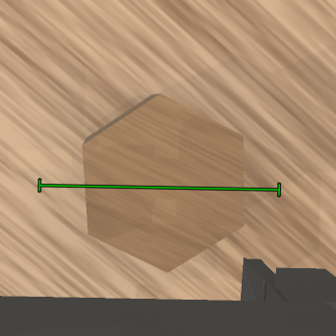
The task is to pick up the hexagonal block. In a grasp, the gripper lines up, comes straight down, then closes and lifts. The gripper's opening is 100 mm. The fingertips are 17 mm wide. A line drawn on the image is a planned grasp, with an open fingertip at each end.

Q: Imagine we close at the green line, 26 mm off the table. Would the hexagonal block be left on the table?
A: No
